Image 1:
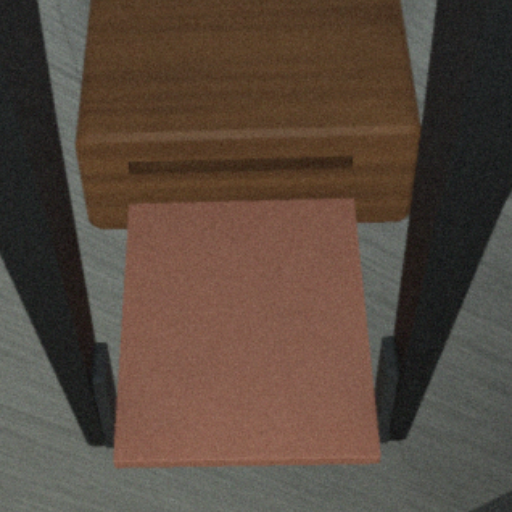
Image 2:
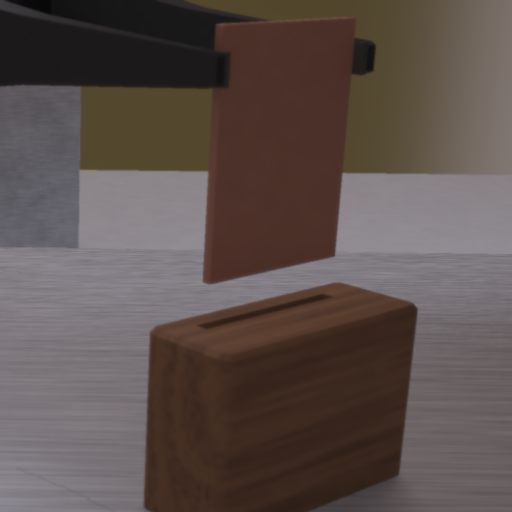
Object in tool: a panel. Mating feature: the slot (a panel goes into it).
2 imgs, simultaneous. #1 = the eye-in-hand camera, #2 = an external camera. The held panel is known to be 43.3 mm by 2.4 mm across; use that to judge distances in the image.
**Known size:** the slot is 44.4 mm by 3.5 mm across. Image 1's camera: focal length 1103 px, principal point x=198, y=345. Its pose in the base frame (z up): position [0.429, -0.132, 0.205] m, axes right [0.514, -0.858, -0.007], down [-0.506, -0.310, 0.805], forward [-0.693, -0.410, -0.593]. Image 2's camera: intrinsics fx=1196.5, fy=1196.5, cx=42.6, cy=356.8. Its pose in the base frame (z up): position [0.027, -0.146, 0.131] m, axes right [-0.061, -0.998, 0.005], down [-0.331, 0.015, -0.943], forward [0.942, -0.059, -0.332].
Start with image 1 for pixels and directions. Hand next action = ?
It's lined up and straight, so slide it straight in.
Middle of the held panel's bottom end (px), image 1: x=241, y=204
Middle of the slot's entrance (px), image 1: x=240, y=165
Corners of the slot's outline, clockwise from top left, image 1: x=128, y=161, x=353, y=155, x=351, y=168, x=129, y=174
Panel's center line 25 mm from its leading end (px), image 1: x=243, y=306
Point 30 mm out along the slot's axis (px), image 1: x=242, y=282
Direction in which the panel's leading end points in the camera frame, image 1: [0.01, -0.81, 0.59]
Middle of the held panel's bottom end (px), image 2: x=271, y=269
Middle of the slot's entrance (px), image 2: x=267, y=310
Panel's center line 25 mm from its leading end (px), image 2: x=278, y=165
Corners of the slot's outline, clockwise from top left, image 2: x=195, y=325, x=322, y=293, x=333, y=296, x=206, y=329
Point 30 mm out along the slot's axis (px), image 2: x=276, y=187
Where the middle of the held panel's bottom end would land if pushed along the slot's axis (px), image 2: x=268, y=310
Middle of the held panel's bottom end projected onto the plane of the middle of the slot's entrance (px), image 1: x=240, y=166
